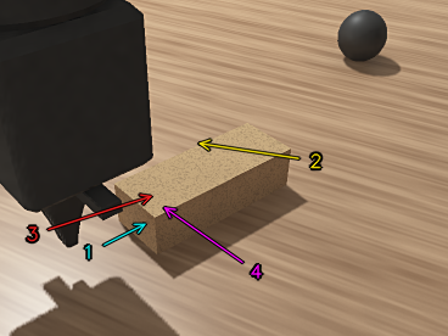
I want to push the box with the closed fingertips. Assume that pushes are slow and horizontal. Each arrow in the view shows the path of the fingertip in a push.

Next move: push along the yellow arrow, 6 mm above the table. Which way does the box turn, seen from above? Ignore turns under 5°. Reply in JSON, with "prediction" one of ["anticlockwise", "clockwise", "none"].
{"prediction": "anticlockwise"}
